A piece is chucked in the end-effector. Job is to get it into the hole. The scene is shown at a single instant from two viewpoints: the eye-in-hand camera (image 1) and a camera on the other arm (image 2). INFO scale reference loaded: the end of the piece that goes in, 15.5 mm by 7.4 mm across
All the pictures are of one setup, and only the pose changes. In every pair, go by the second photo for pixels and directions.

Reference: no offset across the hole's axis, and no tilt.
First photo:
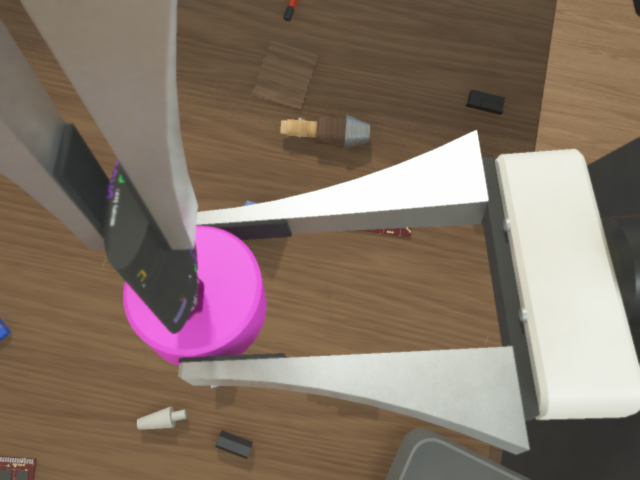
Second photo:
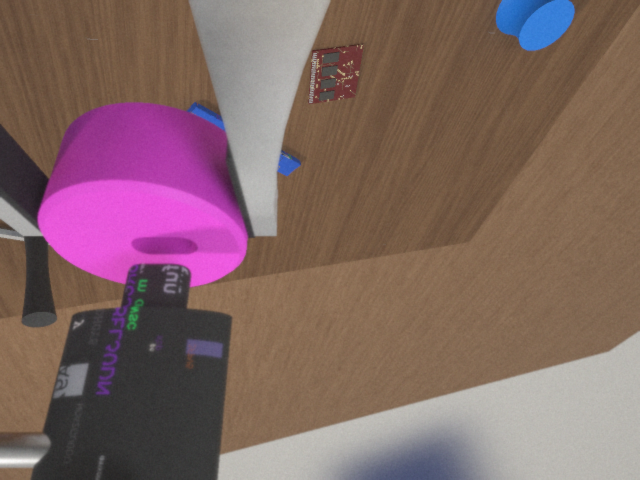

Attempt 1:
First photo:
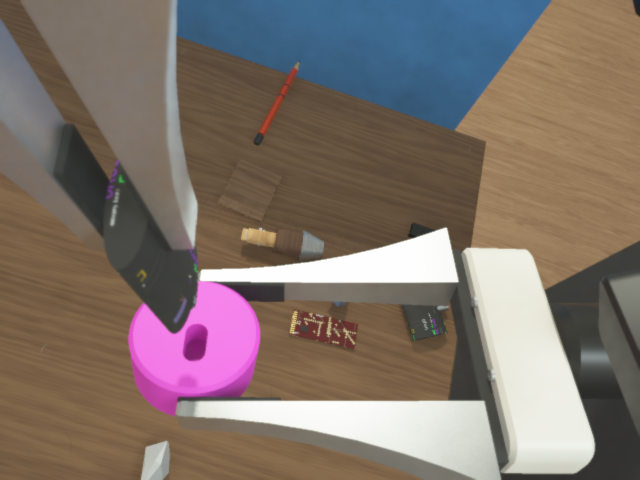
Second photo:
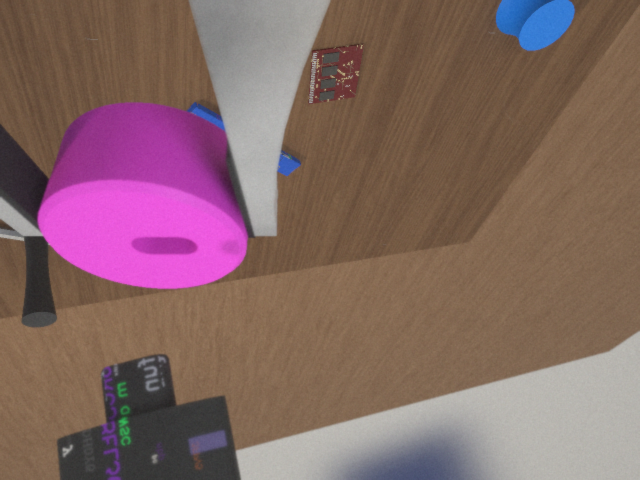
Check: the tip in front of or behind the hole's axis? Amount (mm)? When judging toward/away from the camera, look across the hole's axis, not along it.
Behind, 4 mm
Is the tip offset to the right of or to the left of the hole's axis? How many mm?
Left, 2 mm
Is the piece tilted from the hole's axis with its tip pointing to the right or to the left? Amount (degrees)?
Left, 17°

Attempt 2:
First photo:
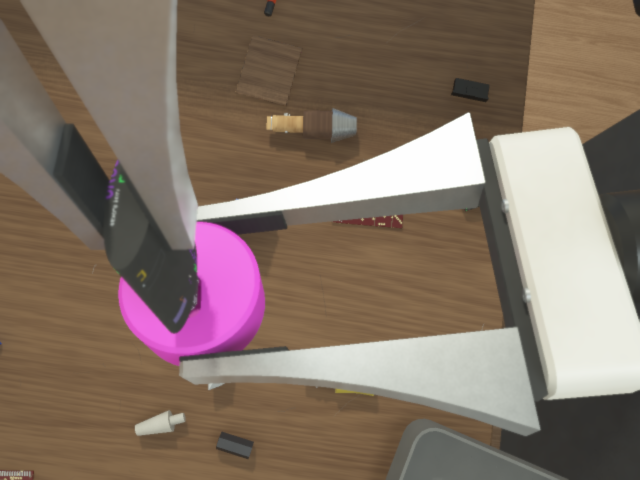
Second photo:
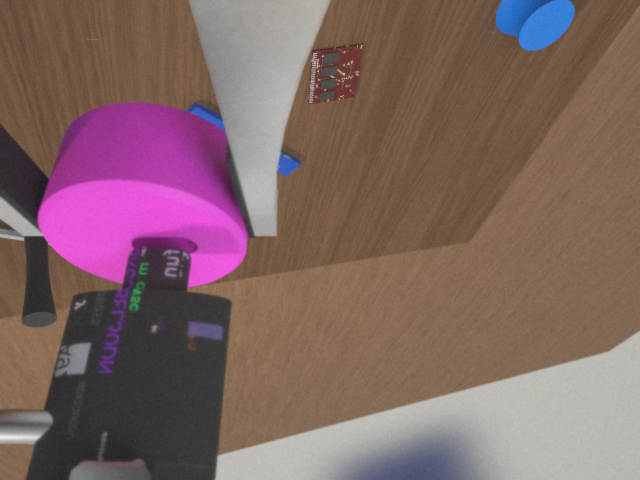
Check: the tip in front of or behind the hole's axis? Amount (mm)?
0 mm
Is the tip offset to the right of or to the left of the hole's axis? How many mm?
Left, 1 mm
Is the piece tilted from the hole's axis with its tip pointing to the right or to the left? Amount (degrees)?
0°

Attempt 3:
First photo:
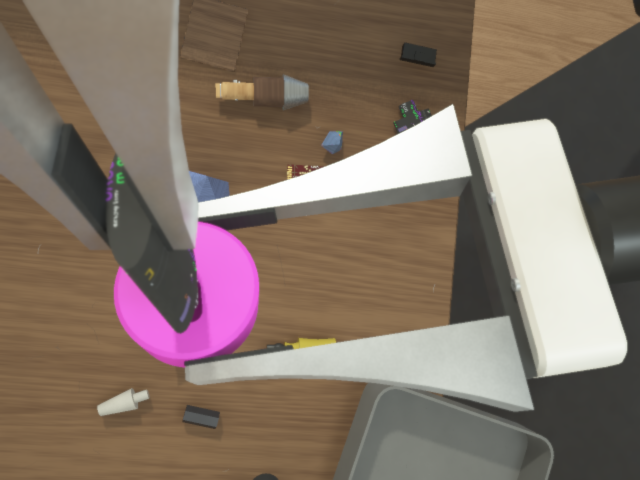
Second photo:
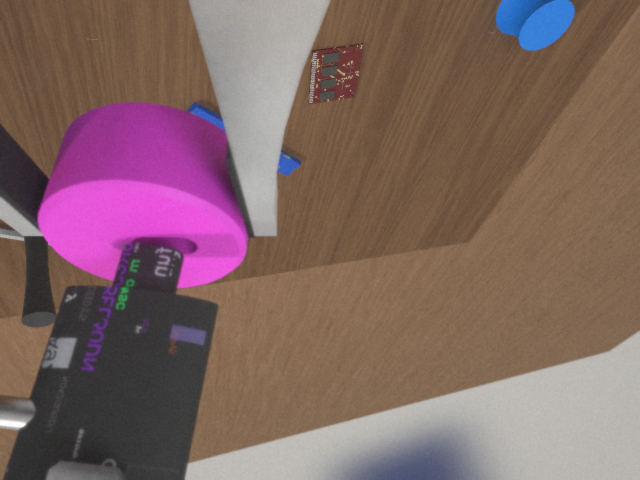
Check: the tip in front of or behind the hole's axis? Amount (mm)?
Behind, 1 mm
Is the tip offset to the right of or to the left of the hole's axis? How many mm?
Left, 2 mm
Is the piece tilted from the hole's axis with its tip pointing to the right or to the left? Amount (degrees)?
Right, 4°

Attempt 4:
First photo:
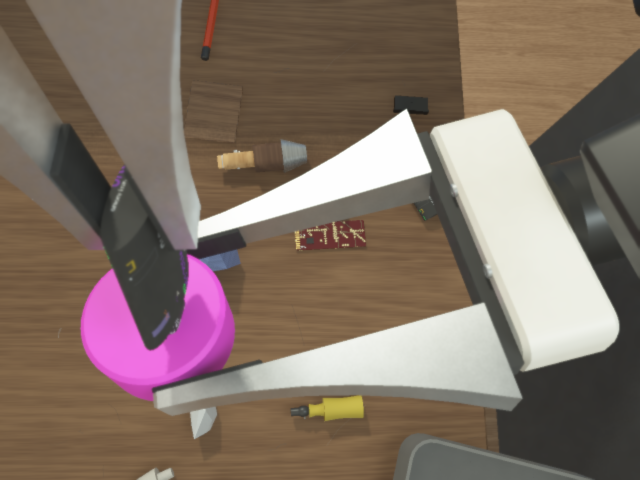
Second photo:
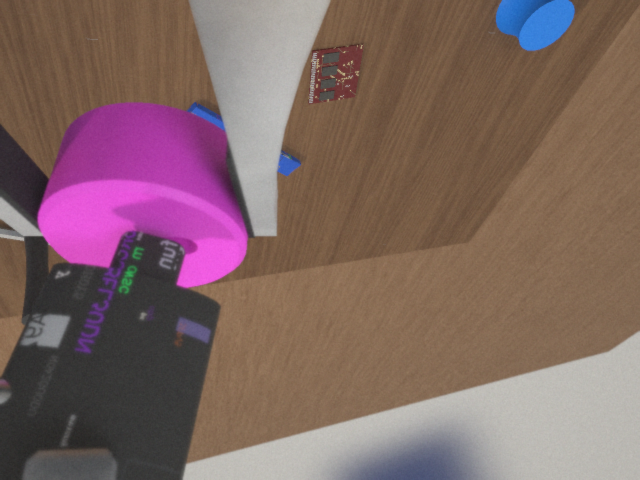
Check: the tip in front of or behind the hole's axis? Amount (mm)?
In front, 6 mm
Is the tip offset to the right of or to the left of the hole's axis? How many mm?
Left, 3 mm
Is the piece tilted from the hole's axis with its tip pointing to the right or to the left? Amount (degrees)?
Right, 6°
